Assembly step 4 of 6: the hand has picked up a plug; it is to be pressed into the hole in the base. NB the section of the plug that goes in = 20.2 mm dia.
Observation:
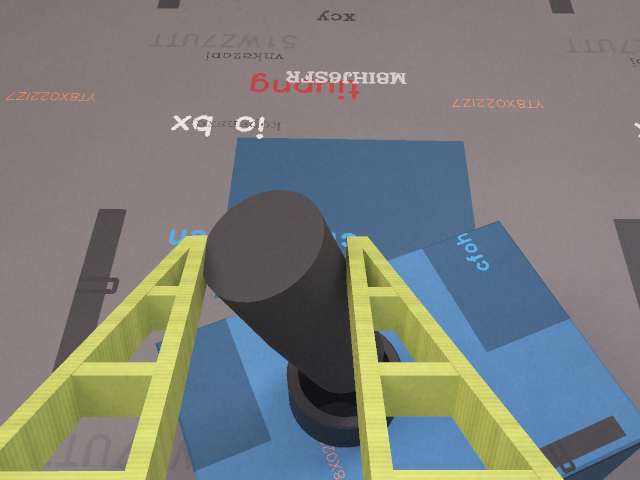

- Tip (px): (345, 355)
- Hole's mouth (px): (344, 371)
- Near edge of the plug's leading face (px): (343, 393)
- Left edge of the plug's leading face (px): (307, 358)
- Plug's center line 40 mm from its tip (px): (267, 252)
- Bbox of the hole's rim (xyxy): [298, 330, 391, 417]
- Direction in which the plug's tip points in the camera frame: [0.34, 0.55, 0.76]
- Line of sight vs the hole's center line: 24.7°
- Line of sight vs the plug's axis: 31.2°
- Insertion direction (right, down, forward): [0.01, 0.59, 0.81]
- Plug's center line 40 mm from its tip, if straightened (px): (351, 243)
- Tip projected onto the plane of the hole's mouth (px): (344, 372)
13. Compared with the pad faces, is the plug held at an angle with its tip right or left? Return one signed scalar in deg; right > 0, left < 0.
21.4
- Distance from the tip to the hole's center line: 0.2 mm
